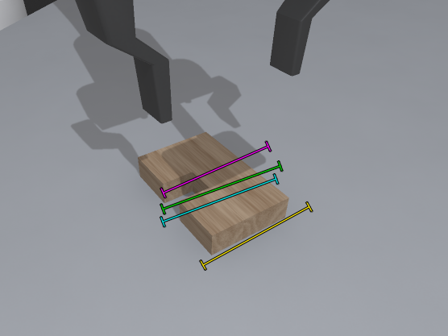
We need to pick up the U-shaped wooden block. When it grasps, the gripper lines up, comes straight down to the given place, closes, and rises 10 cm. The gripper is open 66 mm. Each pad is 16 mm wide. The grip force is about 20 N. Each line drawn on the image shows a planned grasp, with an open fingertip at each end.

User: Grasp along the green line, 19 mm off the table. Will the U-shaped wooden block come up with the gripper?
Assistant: No
